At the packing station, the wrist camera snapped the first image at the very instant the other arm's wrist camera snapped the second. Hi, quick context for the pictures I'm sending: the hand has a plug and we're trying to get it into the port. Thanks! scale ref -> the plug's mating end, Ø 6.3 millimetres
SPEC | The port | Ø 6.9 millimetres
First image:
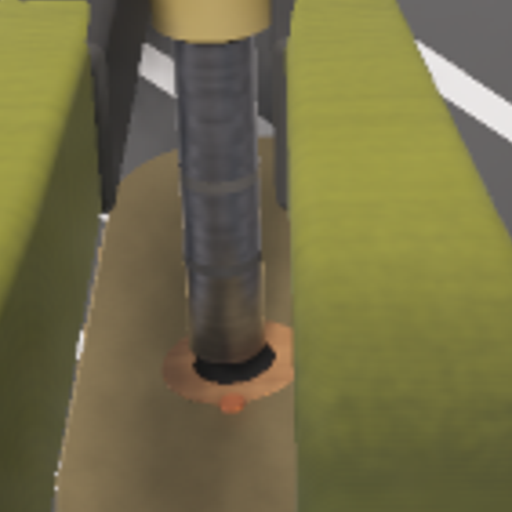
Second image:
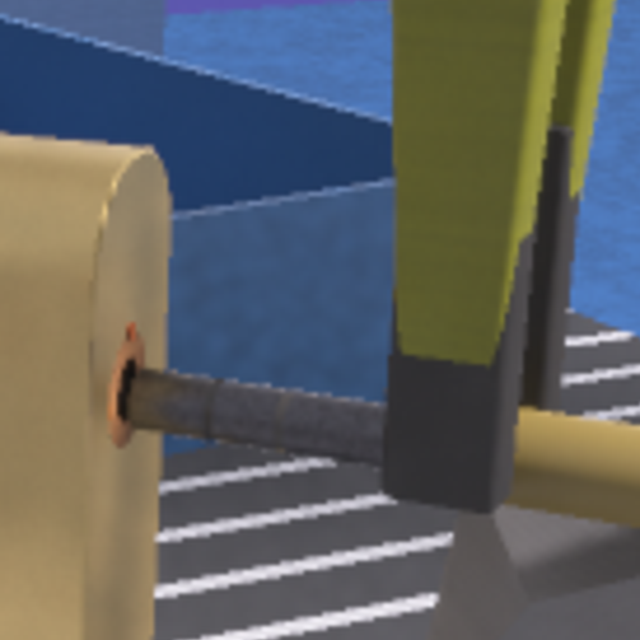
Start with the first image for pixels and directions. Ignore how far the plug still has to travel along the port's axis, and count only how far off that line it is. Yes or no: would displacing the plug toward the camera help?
Yes

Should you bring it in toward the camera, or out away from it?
In toward the camera

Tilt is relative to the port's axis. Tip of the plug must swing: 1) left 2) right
2

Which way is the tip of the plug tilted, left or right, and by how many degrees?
Left, 6 degrees

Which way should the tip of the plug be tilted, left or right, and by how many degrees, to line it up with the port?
Right, 6 degrees
